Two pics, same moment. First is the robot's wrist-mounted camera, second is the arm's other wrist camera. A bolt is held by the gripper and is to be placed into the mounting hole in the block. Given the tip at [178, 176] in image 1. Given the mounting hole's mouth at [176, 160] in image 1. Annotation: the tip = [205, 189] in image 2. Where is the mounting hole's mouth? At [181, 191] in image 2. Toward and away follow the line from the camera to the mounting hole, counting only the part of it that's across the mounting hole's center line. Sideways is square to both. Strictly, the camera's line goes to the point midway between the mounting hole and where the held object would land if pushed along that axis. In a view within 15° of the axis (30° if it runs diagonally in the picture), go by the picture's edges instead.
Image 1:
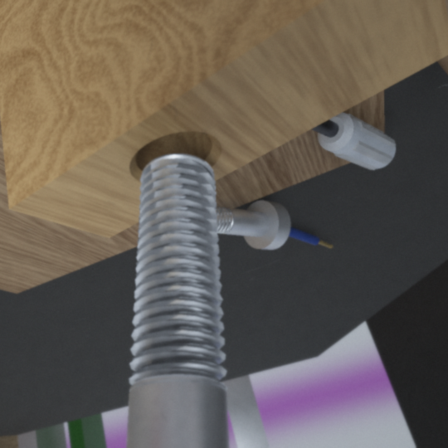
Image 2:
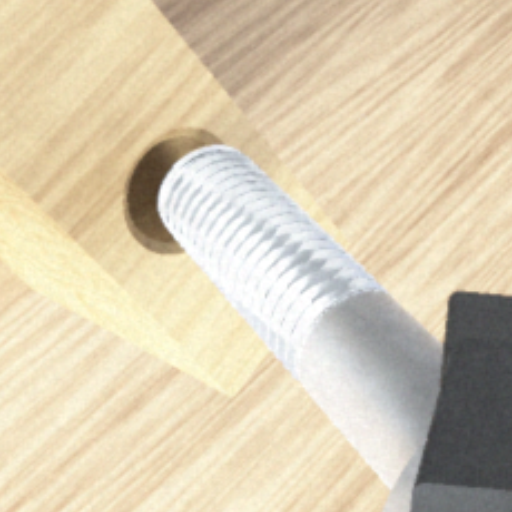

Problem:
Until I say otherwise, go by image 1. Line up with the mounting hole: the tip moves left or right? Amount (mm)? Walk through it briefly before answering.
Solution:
Tip at [178, 176], mounting hole at [176, 160]
Gap along the axis ≈ 2.1 mm
Pushed straight in, it lands at [175, 167]
Its miss has a component of 2.0 px left
Scale that way ≈ 4.74 px/mm
Offset = 2.0 / 4.74 = 0.4 mm
Answer: 0.4 mm right

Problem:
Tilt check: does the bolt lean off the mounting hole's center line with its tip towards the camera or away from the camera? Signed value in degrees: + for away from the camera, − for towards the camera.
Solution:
11

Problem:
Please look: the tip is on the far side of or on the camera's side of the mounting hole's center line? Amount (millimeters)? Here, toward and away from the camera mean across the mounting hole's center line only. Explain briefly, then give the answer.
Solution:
Image 1: tip at [178, 176], mounting hole at [176, 160]
Image 2: tip at [205, 189], mounting hole at [181, 191]
Let g be the gap along the axis, d the offset away from image 1's camera, and s the offset to the right in image 1
s ≈ -0.4 mm
In image 1 it looks 3.3 mm out along the axis: 0.85 g + 0.52 d = 3.3
In image 2 it looks -1.5 mm across the axis (down is positive): -0.64 d - 0.77 s = -1.5
Solving: g = 2.2 mm, d = 2.8 mm
Answer: 2.8 mm to the far side
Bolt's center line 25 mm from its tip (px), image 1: [178, 282]
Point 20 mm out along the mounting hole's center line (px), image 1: [199, 247]
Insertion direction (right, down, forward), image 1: [-0.23, -0.89, 0.40]
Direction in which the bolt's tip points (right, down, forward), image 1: [0.00, -0.84, 0.55]
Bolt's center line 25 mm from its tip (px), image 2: [281, 269]
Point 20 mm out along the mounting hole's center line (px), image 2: [258, 218]
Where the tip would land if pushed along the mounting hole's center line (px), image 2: [197, 186]
